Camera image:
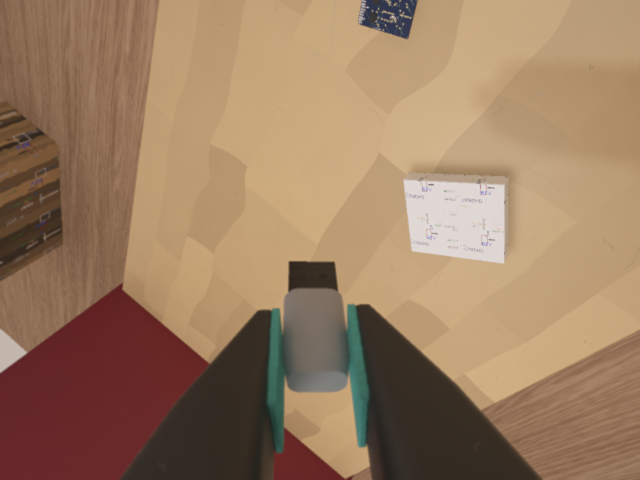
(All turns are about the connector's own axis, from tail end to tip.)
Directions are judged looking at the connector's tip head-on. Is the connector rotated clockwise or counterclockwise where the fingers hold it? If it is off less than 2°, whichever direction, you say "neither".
counterclockwise
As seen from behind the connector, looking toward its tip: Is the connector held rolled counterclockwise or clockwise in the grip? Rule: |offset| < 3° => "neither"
clockwise
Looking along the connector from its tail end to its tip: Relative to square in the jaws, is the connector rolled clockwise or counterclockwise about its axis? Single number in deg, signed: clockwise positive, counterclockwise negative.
5
